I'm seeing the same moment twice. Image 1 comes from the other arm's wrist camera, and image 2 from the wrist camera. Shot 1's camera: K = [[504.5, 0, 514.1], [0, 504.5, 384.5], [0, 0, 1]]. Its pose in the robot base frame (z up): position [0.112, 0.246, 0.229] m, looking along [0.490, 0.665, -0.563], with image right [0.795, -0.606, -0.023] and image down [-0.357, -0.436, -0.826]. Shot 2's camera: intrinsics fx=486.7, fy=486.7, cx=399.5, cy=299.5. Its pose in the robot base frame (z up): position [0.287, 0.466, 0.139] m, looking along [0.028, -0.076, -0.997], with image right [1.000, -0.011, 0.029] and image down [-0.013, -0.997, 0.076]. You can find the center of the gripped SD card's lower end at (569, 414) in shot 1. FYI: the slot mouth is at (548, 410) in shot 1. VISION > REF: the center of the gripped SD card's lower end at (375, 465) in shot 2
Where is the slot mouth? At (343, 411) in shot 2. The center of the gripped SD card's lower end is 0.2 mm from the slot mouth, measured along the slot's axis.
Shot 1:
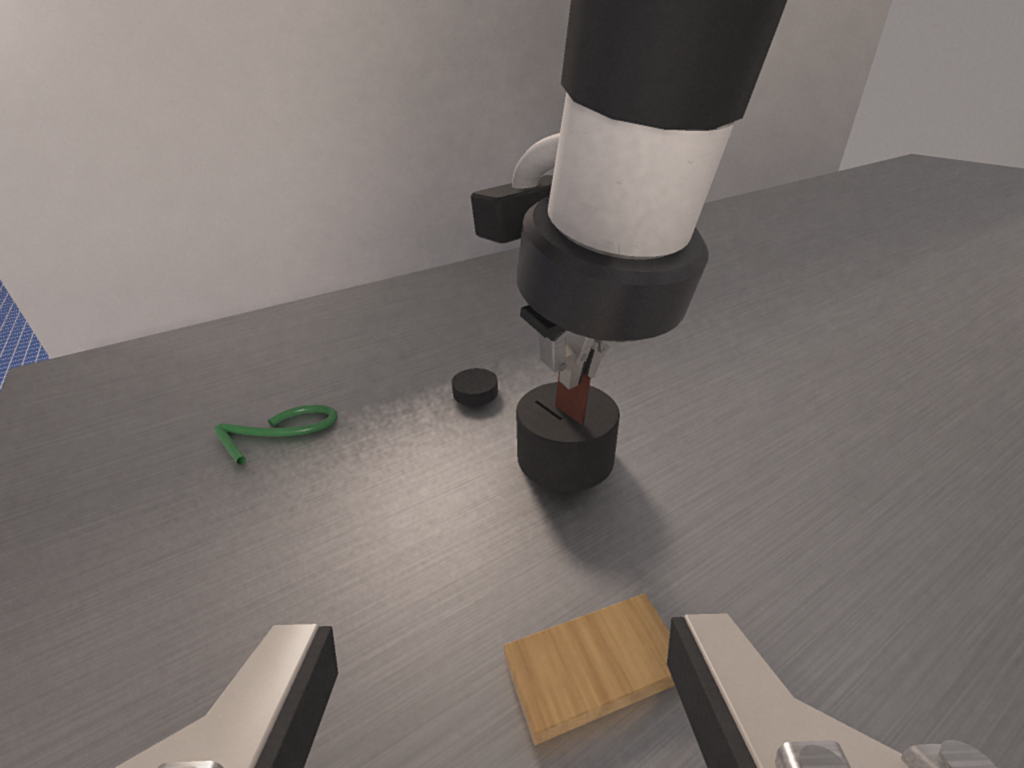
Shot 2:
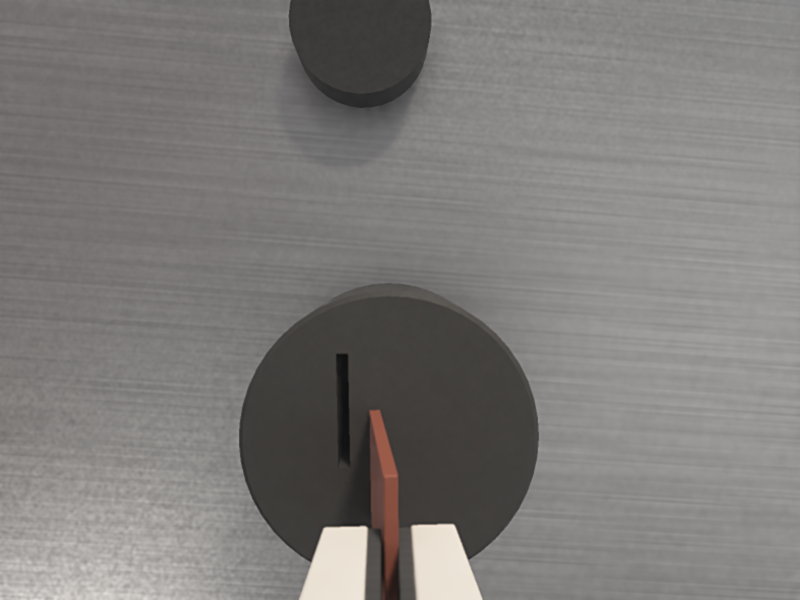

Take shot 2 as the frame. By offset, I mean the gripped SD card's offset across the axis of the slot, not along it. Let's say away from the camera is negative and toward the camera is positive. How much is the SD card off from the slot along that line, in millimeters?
-10.6 mm
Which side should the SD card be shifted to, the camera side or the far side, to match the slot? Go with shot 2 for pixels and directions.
The camera side, 10.6 mm.
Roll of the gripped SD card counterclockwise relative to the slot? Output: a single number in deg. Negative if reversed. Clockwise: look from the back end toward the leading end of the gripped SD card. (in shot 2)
0
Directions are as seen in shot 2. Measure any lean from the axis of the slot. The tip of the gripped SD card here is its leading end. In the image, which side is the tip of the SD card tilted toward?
Left
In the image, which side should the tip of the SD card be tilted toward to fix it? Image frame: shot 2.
Right
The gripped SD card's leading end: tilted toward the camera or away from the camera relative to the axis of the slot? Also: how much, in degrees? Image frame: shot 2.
1 degree away
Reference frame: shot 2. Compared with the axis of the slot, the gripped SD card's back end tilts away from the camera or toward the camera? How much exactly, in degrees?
1 degree toward
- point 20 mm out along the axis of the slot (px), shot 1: (548, 383)
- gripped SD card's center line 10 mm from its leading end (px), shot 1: (570, 401)
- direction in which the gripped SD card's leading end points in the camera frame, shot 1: [-0.05, 0.86, 0.51]
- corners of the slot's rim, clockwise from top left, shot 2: (335, 353), (348, 353), (350, 467), (338, 467)
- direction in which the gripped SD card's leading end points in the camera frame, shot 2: [-0.12, -0.07, 0.99]
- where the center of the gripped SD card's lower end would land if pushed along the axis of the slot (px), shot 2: (375, 465)
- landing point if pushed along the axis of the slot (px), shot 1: (569, 415)
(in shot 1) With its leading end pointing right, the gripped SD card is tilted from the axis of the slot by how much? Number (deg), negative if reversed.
-4
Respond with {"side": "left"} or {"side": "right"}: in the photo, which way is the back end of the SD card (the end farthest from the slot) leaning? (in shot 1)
{"side": "right"}
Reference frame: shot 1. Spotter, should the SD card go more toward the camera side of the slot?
No
